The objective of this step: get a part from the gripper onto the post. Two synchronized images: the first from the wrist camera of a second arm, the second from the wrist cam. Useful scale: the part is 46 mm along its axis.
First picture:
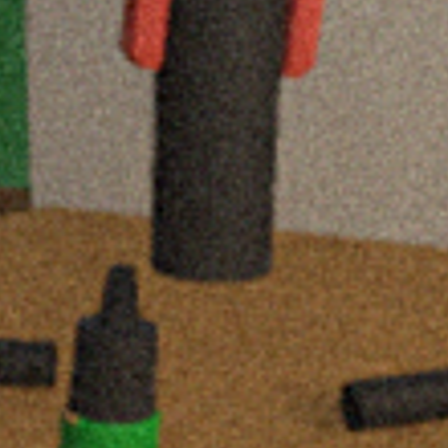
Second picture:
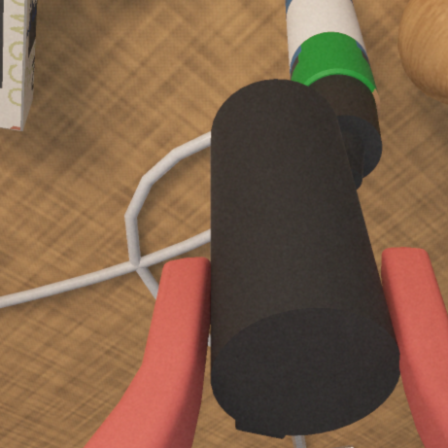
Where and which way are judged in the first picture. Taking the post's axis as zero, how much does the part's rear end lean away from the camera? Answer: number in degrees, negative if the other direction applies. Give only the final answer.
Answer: 1
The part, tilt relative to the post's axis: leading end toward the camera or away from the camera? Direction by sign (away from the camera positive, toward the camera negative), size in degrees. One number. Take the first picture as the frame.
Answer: -1
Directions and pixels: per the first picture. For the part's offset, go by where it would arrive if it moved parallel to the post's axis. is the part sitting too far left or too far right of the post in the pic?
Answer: too far right
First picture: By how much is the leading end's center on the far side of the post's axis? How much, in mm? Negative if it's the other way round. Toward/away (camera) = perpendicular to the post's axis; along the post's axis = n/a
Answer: -5
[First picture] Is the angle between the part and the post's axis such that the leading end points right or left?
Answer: Right
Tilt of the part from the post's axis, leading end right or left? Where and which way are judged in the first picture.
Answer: Right
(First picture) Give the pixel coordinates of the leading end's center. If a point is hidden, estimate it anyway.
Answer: (210, 269)
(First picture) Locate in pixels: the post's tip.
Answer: (122, 267)
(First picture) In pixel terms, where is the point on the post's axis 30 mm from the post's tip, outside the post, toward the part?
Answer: (138, 78)
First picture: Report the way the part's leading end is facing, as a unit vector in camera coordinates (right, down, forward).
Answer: [-0.05, 0.96, 0.28]
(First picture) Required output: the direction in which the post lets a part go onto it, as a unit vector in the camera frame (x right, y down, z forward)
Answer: [-0.11, 0.95, 0.29]
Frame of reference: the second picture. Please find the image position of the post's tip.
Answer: (348, 180)
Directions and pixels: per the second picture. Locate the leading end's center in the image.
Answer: (275, 137)
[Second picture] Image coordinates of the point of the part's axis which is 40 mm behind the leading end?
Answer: (301, 331)
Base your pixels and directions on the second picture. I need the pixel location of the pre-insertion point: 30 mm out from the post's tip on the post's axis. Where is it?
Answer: (369, 306)
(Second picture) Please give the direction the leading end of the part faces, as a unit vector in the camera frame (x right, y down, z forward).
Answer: [-0.11, -0.64, 0.76]
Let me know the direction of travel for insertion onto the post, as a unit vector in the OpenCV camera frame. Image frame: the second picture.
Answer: [-0.06, -0.62, 0.78]
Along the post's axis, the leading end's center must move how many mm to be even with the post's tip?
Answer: 2 mm
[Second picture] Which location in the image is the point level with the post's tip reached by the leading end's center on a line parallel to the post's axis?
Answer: (275, 129)
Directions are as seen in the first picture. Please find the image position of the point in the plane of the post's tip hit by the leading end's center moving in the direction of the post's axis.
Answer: (209, 283)
